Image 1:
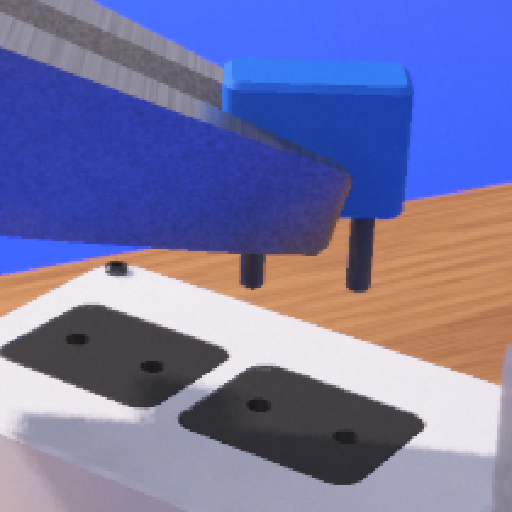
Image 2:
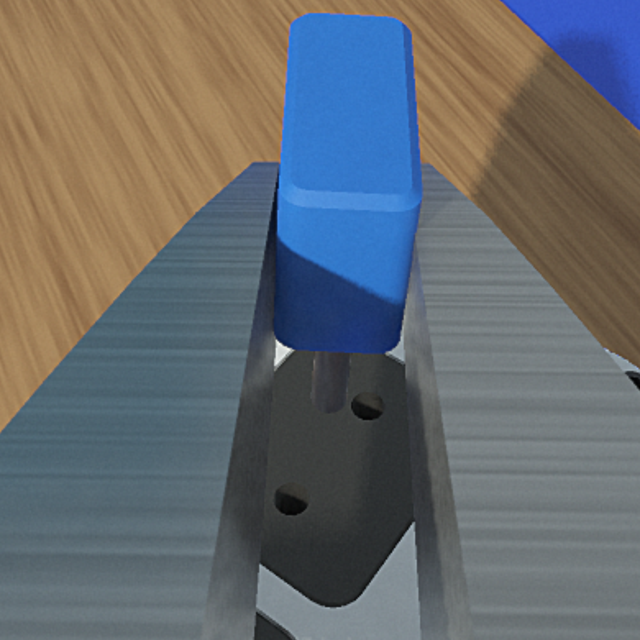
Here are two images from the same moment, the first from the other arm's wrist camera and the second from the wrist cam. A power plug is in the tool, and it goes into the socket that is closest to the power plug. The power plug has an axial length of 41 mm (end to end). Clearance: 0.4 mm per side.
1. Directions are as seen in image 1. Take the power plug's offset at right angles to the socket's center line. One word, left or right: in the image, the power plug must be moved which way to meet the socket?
right
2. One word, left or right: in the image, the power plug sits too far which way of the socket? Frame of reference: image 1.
left
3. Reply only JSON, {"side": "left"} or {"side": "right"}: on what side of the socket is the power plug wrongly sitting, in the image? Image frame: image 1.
{"side": "left"}
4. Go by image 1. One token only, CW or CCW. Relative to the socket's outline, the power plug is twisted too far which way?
CCW
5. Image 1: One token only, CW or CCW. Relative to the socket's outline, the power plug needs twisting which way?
CW
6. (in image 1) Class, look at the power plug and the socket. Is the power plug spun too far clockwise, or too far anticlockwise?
anticlockwise
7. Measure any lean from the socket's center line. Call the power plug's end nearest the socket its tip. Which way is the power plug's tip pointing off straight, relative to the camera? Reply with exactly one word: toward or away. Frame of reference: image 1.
away
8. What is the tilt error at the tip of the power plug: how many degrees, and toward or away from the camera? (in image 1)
2° away from the camera
